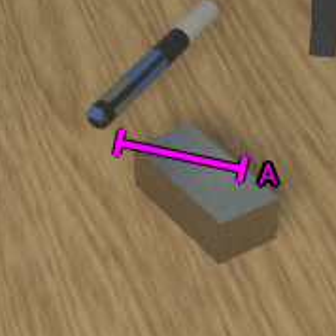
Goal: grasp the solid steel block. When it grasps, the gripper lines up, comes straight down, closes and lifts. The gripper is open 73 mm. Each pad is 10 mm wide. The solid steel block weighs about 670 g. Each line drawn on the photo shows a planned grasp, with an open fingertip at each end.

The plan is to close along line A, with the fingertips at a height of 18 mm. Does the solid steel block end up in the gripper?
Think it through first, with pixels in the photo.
Open fingertips: [119, 142] and [242, 169]
Way in: clear.
The fingers overlap it by 10 mm from their tips.
They meet a corner or a slope.
That's too steep for friction to hold.
Answer: No.
